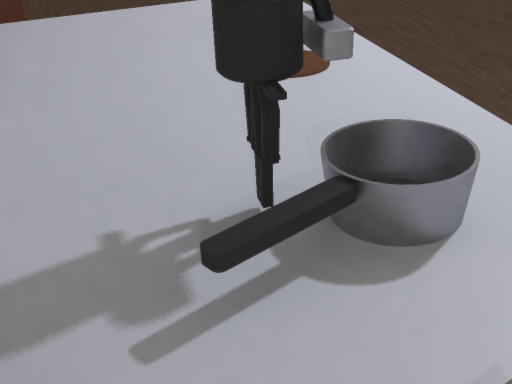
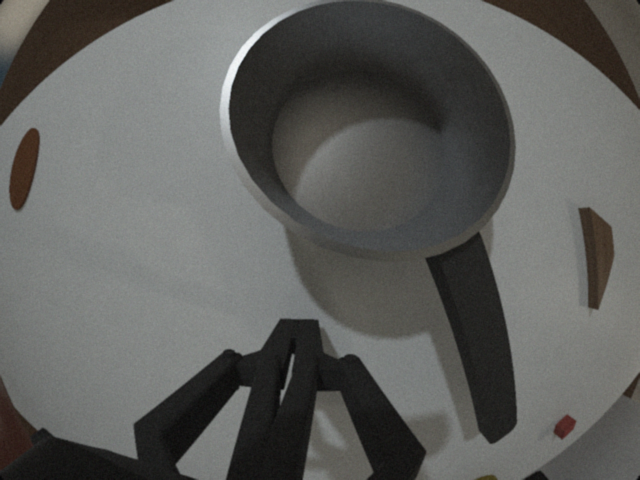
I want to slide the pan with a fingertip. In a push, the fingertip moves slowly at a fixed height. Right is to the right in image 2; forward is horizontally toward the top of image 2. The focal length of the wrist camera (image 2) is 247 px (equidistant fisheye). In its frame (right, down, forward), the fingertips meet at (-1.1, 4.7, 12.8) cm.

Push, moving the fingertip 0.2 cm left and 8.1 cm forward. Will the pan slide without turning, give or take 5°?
No
